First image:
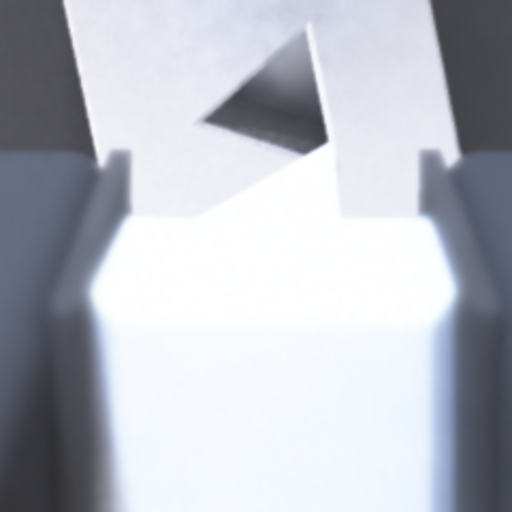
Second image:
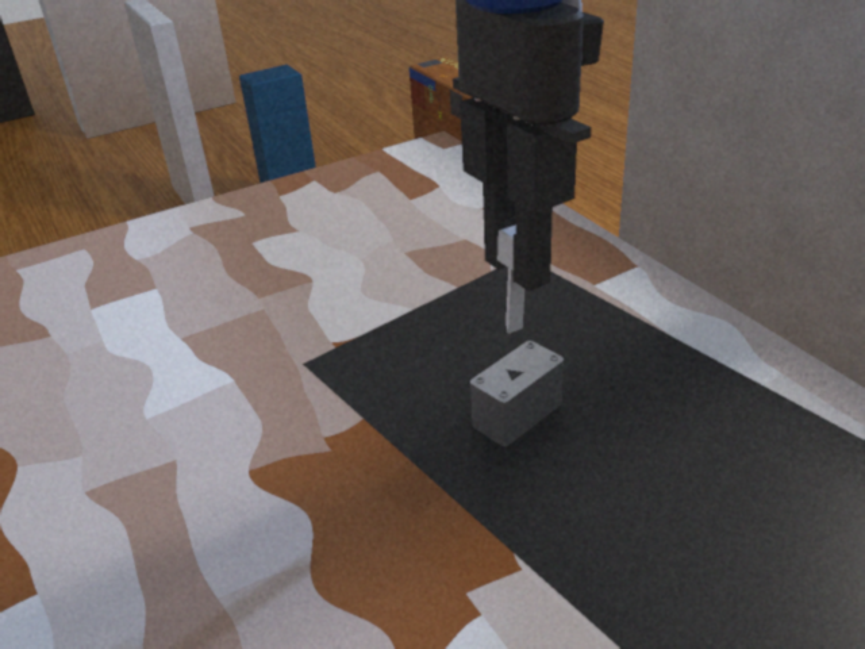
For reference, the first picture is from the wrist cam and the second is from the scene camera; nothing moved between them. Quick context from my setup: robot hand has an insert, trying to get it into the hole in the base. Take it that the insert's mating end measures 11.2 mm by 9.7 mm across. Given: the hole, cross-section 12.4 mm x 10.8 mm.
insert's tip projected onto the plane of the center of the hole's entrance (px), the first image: (284, 126)
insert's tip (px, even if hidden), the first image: (286, 219)
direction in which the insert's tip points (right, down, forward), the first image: [0.01, -0.03, 1.00]

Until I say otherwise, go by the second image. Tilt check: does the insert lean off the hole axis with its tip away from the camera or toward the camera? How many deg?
3° toward

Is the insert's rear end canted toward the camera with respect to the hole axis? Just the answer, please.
no

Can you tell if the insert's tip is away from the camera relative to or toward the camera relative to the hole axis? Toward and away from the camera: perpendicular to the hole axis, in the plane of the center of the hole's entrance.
toward

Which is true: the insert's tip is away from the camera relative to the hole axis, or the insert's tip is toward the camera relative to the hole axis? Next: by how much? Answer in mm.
1.3 mm toward

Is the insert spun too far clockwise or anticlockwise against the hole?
clockwise

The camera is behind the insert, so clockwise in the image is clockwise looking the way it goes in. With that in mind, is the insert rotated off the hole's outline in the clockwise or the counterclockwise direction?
It's rotated off in the clockwise direction.

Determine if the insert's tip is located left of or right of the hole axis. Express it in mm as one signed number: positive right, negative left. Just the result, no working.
-1.2

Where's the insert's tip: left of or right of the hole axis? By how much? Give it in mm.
1.2 mm left
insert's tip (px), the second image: (512, 329)
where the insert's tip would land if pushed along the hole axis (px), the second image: (512, 374)
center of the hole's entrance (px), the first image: (280, 106)
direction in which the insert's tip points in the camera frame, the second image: [0.01, 0.84, 0.54]
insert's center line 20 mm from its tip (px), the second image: (513, 301)
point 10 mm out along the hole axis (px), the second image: (514, 361)
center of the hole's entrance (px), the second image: (514, 373)

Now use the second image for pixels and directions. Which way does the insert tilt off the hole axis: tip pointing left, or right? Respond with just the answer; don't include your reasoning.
left

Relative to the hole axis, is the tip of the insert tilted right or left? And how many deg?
3° left
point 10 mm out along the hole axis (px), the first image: (281, 127)
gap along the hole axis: 36.8 mm
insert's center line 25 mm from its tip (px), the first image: (282, 284)

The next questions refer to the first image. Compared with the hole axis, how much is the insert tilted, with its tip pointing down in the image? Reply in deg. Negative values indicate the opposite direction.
4

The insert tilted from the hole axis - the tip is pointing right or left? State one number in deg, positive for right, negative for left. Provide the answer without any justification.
1
